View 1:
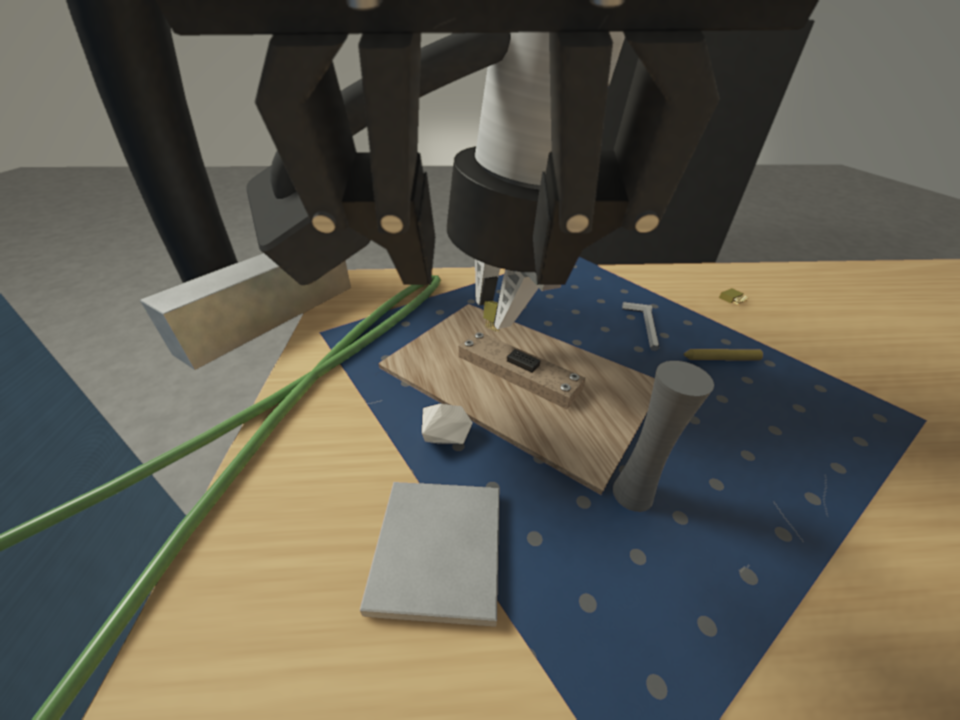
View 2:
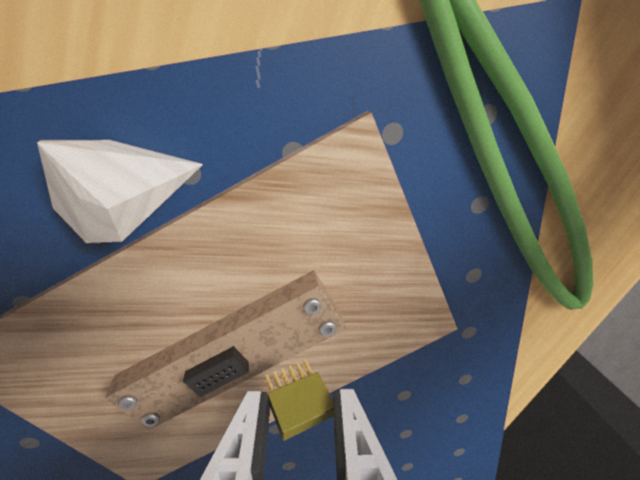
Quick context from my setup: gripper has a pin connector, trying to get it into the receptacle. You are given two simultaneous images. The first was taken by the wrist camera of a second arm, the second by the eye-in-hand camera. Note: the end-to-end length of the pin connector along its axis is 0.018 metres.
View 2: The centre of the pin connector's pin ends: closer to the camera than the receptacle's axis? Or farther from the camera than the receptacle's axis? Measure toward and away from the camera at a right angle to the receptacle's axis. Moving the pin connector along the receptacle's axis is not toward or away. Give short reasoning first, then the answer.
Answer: View 2: leading end at x=286, y=370, receptacle at x=216, y=378
View 1: leading end at x=491, y=329, receptacle at x=523, y=357
Let g be the gap along the axis, d the offset away from view 2's camera, and s the offset to the right in view 2
s ≈ 22.4 mm
In view 2 it looks -2.2 mm out along the axis: 0.75 g + 0.66 d - 0.07 s = -2.2
In view 1 it looks -22.8 mm across the axis (right is positive): 0.86 d - 0.51 s = -22.8
Solving: g = 10.8 mm, d = -13.2 mm
Answer: closer
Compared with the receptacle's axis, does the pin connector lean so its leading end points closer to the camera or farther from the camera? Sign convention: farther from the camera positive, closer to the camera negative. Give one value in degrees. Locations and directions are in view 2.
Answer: -13
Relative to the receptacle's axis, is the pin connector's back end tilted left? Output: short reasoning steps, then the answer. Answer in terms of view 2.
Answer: Leading end at x=286, y=370
10 mm back along its center line: x=298, y=399
If it were straight, that would be at x=289, y=397
The difference has a component of 10.3 px right
At about 3.43 px/mm, that's 10.3 / 3.43 = 3.0 mm
Its back end leans asin(3.0 / 10) = 17° that way, so its leading end points left
Answer: no
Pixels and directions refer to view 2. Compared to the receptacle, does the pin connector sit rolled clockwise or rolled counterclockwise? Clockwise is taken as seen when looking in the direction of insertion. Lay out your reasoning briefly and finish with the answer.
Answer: Across its leading end, its midline runs from x=266, y=378 to x=304, y=362
Matched to the receptacle, that would run from x=268, y=381 to x=302, y=358
So it's rolled about 27° clockwise
Answer: clockwise
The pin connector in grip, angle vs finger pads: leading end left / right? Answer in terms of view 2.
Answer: left
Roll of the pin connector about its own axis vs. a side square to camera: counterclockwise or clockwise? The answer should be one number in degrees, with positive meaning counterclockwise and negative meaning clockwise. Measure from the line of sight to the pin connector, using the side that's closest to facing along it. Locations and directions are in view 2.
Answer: -13
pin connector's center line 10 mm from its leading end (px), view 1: x=493, y=314
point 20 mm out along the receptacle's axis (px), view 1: x=526, y=332
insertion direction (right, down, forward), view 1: [-0.01, 0.79, 0.62]
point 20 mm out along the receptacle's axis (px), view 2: x=211, y=432
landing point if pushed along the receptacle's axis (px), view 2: x=282, y=344
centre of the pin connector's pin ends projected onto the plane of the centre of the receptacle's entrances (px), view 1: x=491, y=342
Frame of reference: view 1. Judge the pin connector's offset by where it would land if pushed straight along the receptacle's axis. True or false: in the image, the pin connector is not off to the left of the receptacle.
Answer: False
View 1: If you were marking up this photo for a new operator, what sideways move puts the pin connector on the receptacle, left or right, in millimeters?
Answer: Right, 22.1 mm
